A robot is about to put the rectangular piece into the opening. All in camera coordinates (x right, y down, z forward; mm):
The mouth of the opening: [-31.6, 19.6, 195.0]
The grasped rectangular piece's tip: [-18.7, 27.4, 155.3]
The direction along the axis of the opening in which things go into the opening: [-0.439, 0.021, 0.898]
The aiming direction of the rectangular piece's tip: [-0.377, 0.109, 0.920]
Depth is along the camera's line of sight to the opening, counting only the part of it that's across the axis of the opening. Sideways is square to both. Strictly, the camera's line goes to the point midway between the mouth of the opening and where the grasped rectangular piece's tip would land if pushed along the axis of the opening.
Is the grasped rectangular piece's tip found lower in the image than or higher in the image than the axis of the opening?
lower

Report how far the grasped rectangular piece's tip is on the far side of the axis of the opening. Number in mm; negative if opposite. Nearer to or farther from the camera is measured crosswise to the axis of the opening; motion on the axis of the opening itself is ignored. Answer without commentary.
-2.4

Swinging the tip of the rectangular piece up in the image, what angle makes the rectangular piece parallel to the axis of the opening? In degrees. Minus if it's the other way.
3

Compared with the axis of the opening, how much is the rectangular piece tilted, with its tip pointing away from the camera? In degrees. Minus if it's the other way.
5
